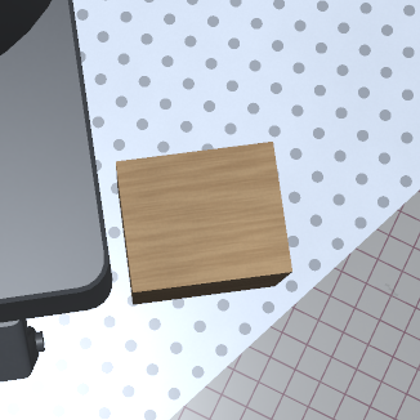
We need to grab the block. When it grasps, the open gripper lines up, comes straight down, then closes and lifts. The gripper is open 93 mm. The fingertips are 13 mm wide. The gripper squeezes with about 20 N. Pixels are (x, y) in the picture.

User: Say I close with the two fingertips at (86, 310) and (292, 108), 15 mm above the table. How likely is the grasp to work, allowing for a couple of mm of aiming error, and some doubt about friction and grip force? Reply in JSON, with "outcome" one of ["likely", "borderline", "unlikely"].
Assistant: {"outcome": "borderline"}
